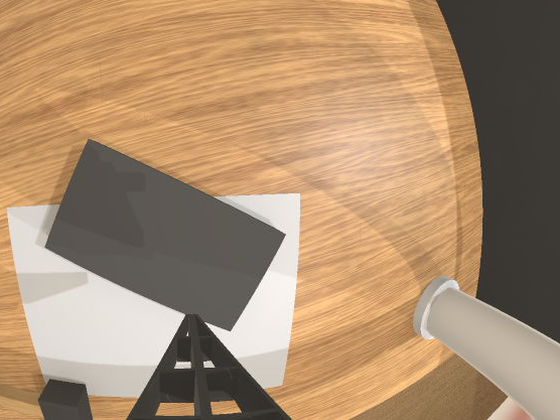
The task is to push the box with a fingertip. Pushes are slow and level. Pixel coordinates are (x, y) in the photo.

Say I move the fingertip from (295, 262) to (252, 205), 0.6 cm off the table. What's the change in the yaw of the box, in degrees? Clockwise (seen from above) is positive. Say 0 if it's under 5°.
-18

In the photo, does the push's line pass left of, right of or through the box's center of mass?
Right of it
